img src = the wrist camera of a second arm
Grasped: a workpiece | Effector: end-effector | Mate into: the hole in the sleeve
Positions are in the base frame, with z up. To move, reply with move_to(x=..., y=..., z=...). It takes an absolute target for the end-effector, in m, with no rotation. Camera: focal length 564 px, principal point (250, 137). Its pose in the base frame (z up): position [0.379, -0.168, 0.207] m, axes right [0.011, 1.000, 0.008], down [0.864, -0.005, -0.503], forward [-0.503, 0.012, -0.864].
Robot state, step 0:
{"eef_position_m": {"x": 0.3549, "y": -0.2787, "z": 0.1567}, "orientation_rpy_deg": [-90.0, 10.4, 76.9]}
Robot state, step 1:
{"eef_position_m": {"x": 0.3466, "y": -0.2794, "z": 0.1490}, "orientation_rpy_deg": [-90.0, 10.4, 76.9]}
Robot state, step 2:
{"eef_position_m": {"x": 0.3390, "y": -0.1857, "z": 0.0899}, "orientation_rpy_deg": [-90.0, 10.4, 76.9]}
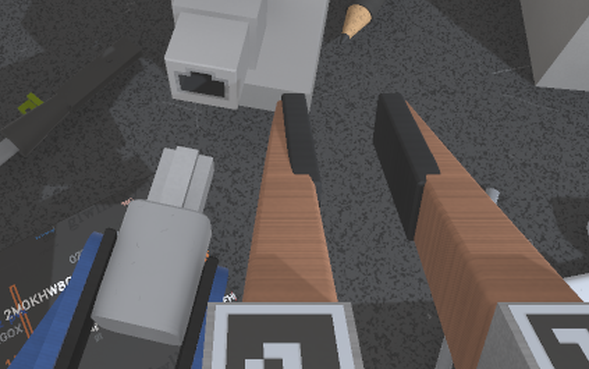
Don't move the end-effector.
move_to(x=0.3390, y=-0.1857, z=0.0899)
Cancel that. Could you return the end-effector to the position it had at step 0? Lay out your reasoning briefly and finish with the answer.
Now at {"x": 0.3390, "y": -0.1857, "z": 0.0899}
Move by {"x": 0.0159, "y": -0.0930, "z": 0.0668}
x: 0.3390 + 0.0159 = 0.3549
y: -0.1857 - 0.0930 = -0.2787
z: 0.0899 + 0.0668 = 0.1567
So: move_to(x=0.3549, y=-0.2787, z=0.1567)
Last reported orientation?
[-90.0, 10.4, 76.9]
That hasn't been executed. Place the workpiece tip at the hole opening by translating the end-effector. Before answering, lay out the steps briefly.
Now at {"x": 0.3390, "y": -0.1857, "z": 0.0899}
Move by {"x": -0.0235, "y": 0.0018, "z": -0.0036}
x: 0.3390 - 0.0235 = 0.3155
y: -0.1857 + 0.0018 = -0.1839
z: 0.0899 - 0.0036 = 0.0863
So: move_to(x=0.3155, y=-0.1839, z=0.0863)
